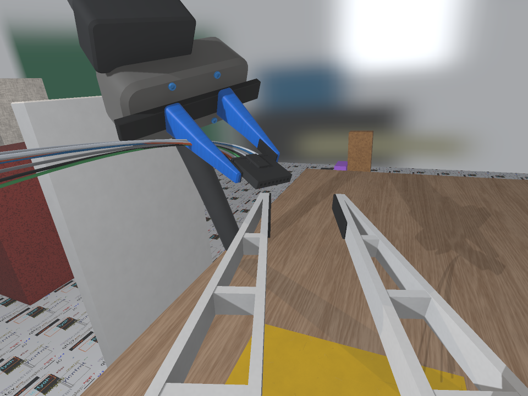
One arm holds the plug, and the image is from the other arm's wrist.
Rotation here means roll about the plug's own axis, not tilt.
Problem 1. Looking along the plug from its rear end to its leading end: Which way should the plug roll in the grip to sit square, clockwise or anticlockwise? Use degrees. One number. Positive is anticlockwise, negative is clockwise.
-14

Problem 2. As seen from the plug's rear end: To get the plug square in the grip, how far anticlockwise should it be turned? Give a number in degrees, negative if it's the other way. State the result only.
-14

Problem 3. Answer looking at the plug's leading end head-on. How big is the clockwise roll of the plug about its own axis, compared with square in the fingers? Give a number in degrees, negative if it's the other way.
14
